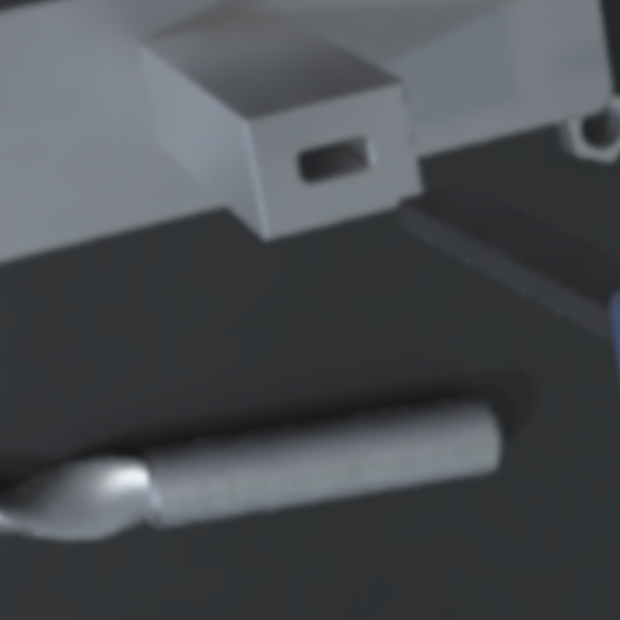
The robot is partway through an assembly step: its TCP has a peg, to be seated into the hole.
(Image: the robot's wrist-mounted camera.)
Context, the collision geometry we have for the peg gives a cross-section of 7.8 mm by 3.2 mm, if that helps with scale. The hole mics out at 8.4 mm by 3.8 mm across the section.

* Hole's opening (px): (335, 160)
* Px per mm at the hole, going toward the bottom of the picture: 8.6
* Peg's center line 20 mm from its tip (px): (525, 251)

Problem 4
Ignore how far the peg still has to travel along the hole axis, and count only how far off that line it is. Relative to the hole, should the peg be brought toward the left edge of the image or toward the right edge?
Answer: It should be brought toward the left edge.

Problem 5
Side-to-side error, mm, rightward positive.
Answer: 2.2 mm

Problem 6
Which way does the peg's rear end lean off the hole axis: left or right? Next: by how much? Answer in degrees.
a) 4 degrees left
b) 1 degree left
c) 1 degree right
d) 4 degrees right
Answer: d

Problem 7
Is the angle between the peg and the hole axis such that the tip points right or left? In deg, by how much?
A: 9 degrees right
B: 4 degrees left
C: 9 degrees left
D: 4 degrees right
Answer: B
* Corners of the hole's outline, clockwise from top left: (297, 153), (367, 135), (372, 167), (303, 184)
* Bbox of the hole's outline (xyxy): [297, 135, 372, 184]
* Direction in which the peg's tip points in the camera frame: [-0.24, -0.13, 0.96]
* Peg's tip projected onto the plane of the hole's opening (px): (354, 152)
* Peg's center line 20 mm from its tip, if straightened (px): (510, 255)
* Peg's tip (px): (433, 205)
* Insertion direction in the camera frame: [-0.17, -0.15, 0.97]

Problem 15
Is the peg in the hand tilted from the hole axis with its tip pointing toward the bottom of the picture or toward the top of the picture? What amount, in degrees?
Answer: 1 degree down

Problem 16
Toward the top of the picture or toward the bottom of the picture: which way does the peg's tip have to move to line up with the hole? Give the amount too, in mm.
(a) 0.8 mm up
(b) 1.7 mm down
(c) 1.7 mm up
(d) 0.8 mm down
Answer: d

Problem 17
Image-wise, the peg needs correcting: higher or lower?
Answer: Lower
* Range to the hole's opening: 24.2 cm
